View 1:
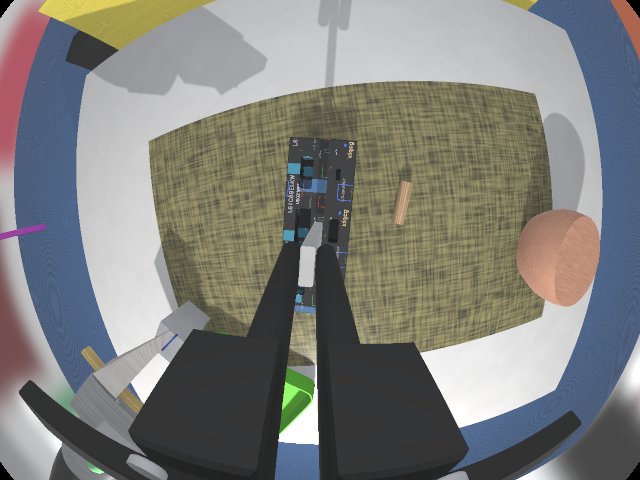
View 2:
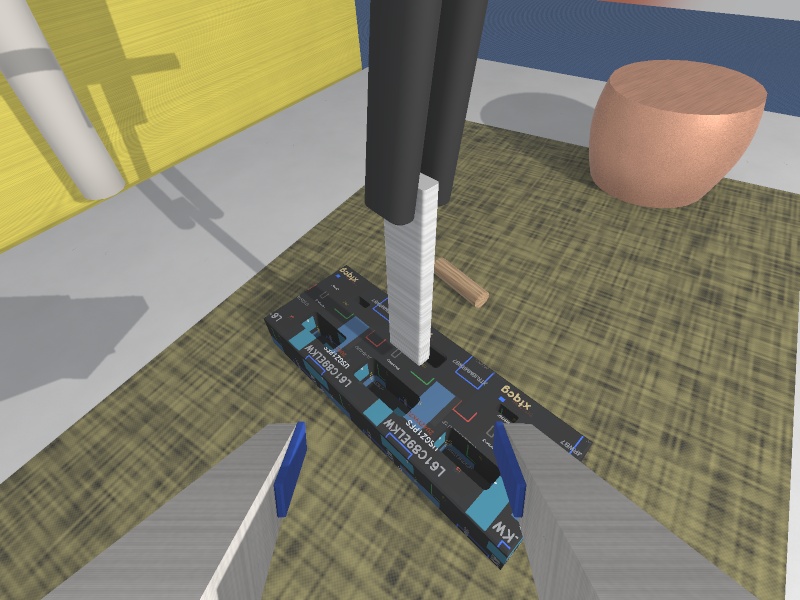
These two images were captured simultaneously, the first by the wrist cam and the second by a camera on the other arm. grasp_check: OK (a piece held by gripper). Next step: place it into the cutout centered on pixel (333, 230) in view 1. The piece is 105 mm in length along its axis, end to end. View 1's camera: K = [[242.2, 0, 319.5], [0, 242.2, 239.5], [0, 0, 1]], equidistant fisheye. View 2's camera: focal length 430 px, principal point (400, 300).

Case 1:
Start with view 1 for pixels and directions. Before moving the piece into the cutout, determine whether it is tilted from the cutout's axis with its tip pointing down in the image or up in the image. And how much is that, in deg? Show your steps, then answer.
Tip at (317, 233)
50 mm back along its center line: (313, 245)
If it were straight, that would be at (311, 244)
The difference has a component of 1.0 px down in the image
At about 1.28 px/mm, that's 1.0 / 1.28 = 0.8 mm
Its rear end leans asin(0.8 / 50) = 1° that way, so its tip points up in the image
=> 1° up
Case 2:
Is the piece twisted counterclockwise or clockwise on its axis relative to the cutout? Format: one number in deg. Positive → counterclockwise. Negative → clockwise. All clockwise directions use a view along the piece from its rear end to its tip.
0
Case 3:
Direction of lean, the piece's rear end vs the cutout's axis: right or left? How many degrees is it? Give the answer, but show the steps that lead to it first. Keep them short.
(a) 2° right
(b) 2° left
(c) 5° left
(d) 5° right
Tip at (317, 233)
50 mm back along its center line: (313, 245)
If it were straight, that would be at (311, 244)
The difference has a component of 2.3 px right
At about 1.29 px/mm, that's 2.3 / 1.29 = 1.8 mm
Its rear end leans asin(1.8 / 50) = 2° that way, so its tip points left
=> a
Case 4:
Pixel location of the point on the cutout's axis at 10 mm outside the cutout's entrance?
(333, 232)
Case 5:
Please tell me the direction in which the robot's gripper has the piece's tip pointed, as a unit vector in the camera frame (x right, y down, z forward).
[0.05, -0.20, 0.98]
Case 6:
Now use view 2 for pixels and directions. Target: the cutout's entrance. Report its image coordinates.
(425, 350)
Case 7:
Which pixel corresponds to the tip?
(409, 349)
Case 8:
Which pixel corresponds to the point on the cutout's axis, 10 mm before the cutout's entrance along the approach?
(425, 340)
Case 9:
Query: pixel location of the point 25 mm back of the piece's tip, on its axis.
(409, 318)
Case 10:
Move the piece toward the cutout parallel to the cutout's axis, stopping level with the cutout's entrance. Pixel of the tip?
(410, 367)
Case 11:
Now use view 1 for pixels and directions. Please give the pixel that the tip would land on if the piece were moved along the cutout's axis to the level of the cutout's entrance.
(319, 231)
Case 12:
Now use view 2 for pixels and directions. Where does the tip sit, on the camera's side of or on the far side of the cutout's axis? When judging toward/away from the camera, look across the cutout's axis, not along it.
Camera's side
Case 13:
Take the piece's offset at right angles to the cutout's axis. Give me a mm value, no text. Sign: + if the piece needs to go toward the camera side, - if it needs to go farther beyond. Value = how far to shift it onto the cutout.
-11.6
